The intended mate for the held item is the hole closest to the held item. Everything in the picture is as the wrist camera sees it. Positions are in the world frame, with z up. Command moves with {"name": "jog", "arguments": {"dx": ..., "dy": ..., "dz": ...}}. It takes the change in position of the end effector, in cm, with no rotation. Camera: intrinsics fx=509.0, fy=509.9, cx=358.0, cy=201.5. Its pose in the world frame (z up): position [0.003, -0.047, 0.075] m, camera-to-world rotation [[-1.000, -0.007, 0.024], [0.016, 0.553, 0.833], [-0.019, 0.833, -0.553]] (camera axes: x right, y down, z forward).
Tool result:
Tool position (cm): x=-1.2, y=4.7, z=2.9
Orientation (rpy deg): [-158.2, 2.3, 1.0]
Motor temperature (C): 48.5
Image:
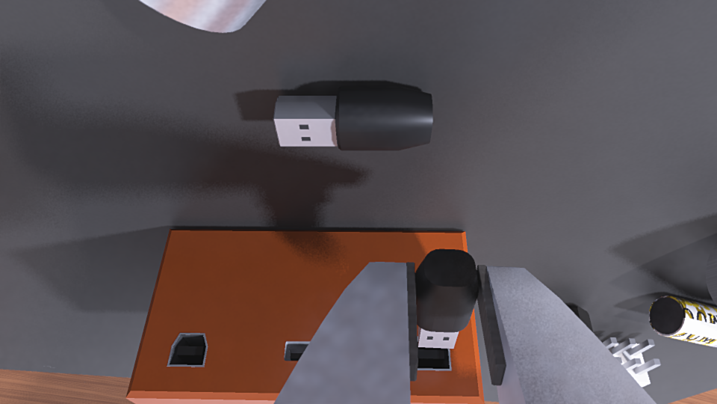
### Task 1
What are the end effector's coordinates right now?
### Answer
x=-1.2, y=4.7, z=2.9
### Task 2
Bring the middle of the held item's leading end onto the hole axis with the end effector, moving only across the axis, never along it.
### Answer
{"name": "jog", "arguments": {"dx": 0.0, "dy": 0.0, "dz": 0.2}}
